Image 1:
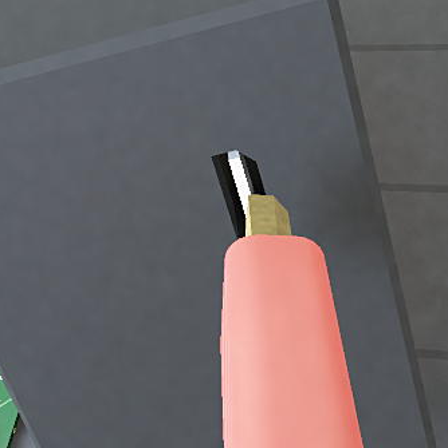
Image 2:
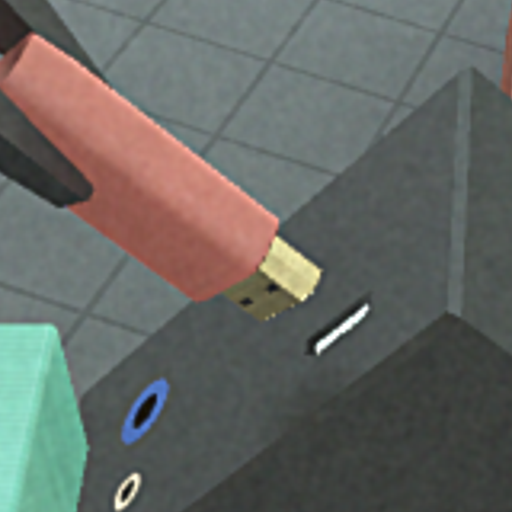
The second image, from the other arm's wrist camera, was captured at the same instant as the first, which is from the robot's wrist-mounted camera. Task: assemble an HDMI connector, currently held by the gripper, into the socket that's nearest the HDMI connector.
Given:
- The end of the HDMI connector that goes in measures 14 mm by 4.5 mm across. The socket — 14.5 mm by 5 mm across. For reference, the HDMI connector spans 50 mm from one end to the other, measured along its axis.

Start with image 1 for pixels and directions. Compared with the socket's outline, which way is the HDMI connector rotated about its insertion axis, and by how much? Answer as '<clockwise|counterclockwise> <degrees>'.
clockwise 16.7
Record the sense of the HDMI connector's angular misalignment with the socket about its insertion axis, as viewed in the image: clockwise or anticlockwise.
clockwise
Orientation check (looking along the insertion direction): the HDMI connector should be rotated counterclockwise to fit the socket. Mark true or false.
True
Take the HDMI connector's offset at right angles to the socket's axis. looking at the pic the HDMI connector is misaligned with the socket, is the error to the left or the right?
to the right
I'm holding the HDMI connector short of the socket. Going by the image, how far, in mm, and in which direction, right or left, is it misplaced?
1.2 mm, right
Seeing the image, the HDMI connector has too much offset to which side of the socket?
The right
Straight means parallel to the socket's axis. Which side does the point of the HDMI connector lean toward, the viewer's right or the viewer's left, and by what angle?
The viewer's right, 2.8°
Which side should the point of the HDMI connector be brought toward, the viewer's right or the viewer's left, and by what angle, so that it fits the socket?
The viewer's left, 2.8°
